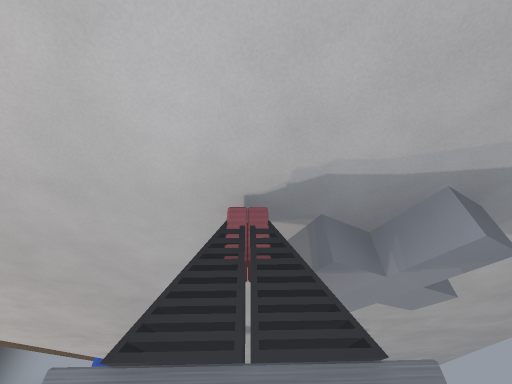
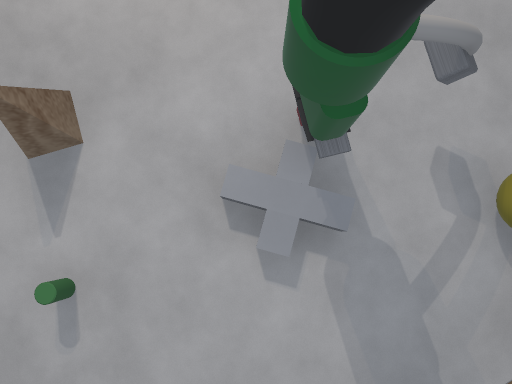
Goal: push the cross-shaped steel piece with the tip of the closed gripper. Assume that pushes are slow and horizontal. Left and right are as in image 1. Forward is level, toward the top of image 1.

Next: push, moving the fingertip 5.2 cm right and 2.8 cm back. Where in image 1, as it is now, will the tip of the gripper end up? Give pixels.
(348, 249)

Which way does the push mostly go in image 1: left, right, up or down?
right

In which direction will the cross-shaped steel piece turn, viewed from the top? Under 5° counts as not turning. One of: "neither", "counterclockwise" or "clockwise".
neither

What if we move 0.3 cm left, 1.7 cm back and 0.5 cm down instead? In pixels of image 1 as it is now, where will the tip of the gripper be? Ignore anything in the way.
(242, 231)

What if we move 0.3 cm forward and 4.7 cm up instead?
(247, 349)

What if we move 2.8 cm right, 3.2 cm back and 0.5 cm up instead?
(302, 263)
